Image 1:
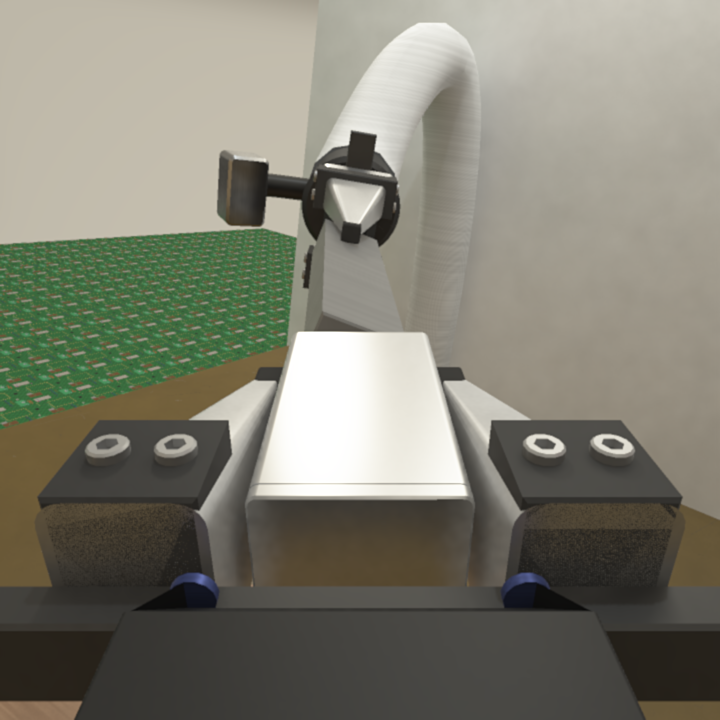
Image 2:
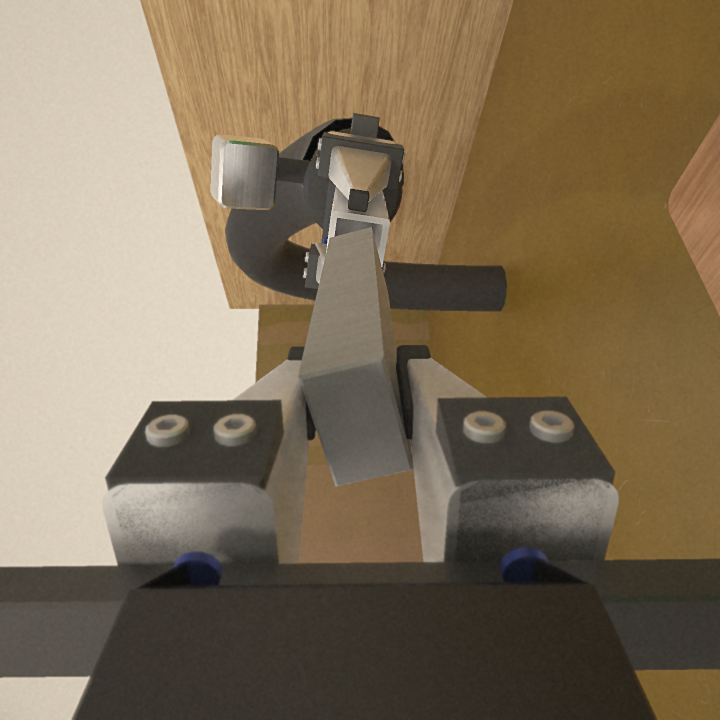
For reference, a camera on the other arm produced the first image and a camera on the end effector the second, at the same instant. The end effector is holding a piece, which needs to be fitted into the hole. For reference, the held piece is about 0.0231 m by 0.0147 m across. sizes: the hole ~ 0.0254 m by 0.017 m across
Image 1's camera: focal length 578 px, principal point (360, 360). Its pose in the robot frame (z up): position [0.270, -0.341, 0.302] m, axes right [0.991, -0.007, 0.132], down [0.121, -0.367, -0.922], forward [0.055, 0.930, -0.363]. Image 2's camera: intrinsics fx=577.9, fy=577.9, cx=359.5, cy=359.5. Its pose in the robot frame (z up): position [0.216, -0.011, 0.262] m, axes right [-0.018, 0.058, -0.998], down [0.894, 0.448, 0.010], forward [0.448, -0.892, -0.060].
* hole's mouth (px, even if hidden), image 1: (359, 376)
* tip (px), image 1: (354, 353)
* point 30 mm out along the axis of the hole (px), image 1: (359, 328)
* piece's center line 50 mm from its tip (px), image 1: (348, 290)
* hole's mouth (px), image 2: (355, 254)
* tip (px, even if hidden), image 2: (359, 264)
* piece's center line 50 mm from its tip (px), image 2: (358, 311)
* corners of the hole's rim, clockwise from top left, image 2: (336, 217), (383, 224), (372, 290), (328, 283)
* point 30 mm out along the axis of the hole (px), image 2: (354, 281)
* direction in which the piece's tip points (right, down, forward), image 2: [0.00, -0.40, 0.91]
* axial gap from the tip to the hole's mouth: 15.9 mm
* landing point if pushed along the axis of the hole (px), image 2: (359, 251)
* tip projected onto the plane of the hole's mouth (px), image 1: (353, 381)
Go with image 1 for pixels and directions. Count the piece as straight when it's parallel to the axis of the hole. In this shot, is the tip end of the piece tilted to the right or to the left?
It's tilted to the right.
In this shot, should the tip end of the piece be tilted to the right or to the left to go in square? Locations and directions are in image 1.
It should be tilted to the left.
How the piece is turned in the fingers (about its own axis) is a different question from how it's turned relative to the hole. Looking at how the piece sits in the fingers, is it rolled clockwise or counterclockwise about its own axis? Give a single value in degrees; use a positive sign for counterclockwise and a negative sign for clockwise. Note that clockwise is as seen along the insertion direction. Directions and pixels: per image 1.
14
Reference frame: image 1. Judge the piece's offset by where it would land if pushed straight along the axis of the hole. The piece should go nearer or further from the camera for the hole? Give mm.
Nearer, 1.3 mm.
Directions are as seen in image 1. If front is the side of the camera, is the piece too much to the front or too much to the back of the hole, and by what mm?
Too much to the back, 1.3 mm.
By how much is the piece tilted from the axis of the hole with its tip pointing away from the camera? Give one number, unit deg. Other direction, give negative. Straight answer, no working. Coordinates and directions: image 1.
1
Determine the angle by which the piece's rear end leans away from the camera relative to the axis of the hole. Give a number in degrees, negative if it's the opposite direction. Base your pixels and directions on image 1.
-1
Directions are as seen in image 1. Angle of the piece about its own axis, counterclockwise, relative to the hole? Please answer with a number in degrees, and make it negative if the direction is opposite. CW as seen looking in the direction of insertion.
23
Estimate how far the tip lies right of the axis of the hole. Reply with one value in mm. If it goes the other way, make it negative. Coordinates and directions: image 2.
1.5
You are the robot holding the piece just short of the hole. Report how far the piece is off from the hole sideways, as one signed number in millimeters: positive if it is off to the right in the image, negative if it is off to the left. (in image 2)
+1.5 mm
